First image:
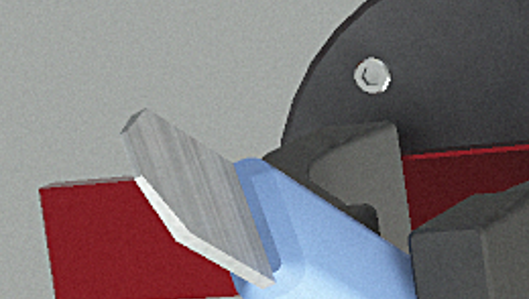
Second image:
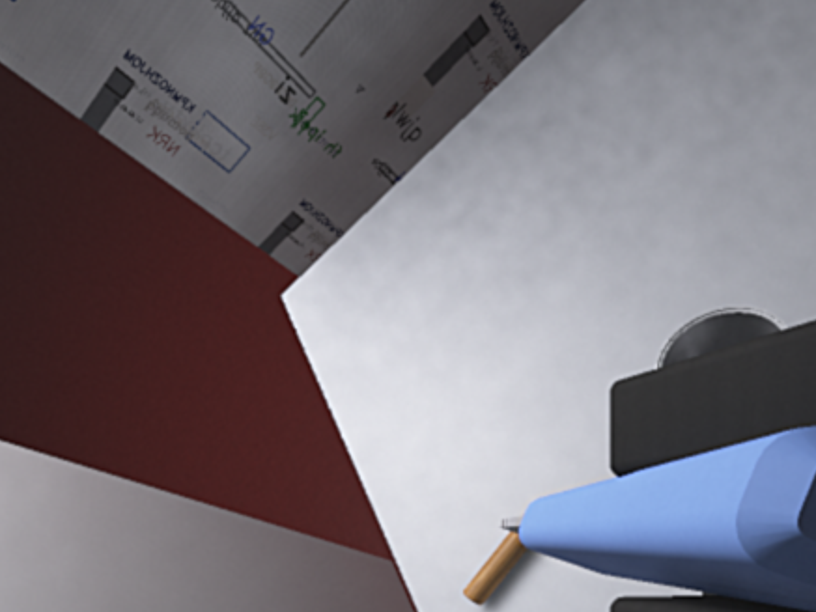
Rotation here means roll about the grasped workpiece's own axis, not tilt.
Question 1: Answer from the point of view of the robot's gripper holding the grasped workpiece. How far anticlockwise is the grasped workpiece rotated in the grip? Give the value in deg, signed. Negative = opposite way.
-20
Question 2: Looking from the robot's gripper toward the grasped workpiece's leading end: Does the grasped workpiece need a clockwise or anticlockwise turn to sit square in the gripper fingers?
anticlockwise
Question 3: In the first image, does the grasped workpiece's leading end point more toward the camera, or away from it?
toward
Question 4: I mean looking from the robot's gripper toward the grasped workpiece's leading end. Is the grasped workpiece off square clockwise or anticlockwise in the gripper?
clockwise
